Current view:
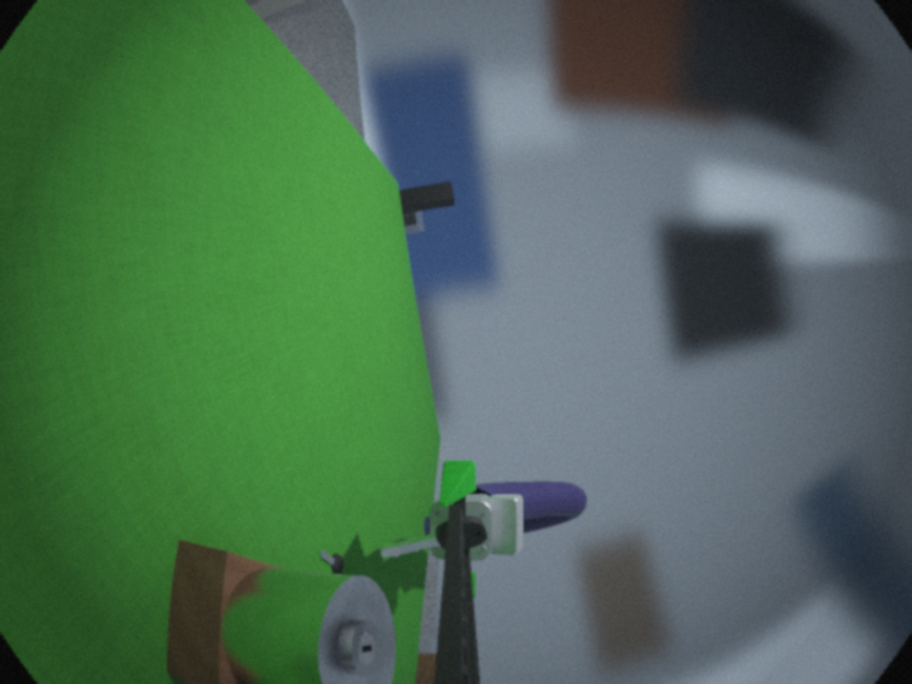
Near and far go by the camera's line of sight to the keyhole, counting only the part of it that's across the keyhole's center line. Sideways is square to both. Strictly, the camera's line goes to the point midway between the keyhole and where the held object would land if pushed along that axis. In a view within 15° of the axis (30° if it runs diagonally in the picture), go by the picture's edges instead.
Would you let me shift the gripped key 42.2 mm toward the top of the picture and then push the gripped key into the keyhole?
No. That move goes the wrong way. Tilt the gripped key's tail end 9.7° toward the bottom of the picture, pivoting on its leading end. Roll it 21.6° counterclockwise, as seen from its tail end. Move the gripped key 42.2 mm toward the bottom of the picture. Then push it straight in.
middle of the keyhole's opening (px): (367, 648)
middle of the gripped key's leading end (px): (381, 553)
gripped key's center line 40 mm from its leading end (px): (475, 530)
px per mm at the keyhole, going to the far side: 1.2
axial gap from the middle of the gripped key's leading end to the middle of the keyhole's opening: 7.2 mm
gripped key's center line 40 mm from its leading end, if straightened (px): (478, 546)
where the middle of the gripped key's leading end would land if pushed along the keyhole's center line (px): (366, 553)
